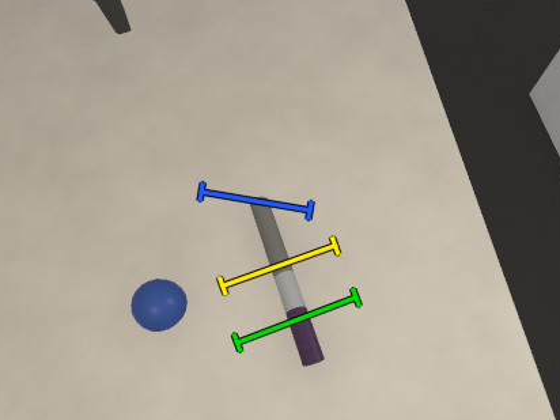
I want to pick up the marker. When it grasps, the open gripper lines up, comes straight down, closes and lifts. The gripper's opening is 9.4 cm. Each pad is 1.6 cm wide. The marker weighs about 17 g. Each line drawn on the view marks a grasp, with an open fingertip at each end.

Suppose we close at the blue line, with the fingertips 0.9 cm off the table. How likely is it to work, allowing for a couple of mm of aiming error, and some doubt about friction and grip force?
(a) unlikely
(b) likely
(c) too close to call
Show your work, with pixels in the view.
Open fingertips: (201, 191) and (309, 210)
Way in: clear.
The fingers overlap it by 0.7 cm from their tips.
They meet a corner or a slope.
That's too steep for friction to hold.
Answer: a
